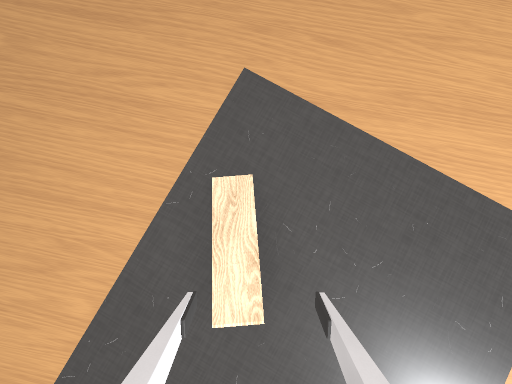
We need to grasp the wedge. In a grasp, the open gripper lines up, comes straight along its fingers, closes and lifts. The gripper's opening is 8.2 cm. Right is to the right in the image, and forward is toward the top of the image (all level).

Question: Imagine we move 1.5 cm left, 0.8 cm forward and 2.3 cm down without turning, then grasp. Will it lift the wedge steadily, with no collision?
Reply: Yes.
